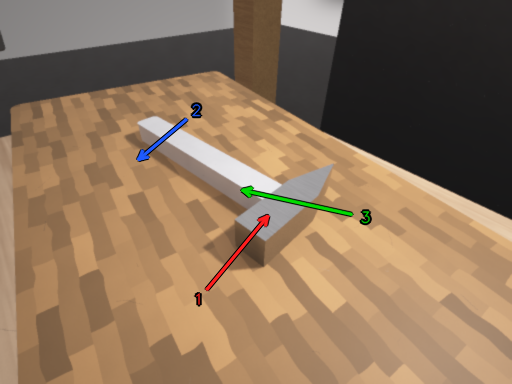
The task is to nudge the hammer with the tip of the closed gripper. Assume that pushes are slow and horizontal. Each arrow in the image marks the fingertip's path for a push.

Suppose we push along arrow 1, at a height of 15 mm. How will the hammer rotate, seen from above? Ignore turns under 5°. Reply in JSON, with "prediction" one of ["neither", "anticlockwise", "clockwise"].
{"prediction": "neither"}

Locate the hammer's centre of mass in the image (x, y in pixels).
[276, 205]
